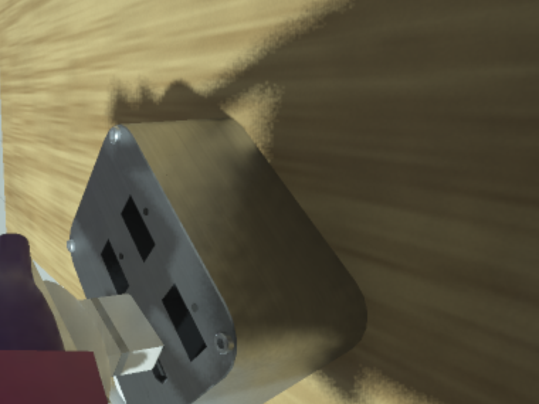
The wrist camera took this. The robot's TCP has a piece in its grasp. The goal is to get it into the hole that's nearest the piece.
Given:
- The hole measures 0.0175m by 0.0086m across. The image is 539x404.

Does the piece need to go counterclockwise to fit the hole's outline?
No
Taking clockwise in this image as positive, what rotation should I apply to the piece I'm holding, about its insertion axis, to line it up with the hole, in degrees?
+15°
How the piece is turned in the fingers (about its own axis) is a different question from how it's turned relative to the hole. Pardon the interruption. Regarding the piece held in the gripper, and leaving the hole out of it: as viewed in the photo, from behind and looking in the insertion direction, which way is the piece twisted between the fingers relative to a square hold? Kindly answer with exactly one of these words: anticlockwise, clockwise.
clockwise
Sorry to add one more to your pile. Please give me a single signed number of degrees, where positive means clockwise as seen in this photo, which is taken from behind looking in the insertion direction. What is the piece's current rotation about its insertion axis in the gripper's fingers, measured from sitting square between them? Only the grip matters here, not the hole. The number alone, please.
20
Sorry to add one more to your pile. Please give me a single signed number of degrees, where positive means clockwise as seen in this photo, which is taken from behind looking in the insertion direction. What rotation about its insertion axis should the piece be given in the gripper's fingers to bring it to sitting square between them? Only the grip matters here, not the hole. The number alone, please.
-20
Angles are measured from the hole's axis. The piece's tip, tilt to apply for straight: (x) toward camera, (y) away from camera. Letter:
x
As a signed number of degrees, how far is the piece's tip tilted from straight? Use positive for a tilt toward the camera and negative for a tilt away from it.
-3°
